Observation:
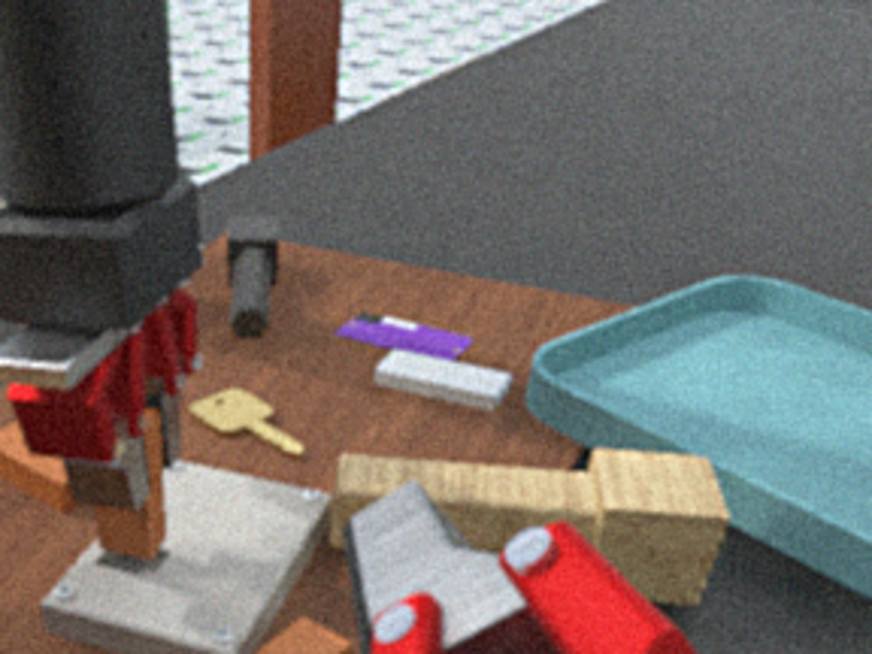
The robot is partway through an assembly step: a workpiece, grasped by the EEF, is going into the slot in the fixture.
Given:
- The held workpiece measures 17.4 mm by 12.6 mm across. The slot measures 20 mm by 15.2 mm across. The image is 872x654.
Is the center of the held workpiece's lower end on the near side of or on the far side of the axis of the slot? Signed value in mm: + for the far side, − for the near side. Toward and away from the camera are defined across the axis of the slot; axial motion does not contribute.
-0.3

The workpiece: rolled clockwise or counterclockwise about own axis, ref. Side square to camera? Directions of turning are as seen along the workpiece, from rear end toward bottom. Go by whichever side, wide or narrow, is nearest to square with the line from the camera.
Clockwise

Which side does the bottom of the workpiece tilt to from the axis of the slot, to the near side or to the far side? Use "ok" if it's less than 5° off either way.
ok
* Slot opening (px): (132,557)
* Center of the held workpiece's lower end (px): (133,544)
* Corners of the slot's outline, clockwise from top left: (115,537), (171,551), (150,579), (93,564)
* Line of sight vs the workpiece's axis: 54°
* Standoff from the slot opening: 5.5 mm
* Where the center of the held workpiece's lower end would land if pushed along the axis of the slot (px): (134,558)
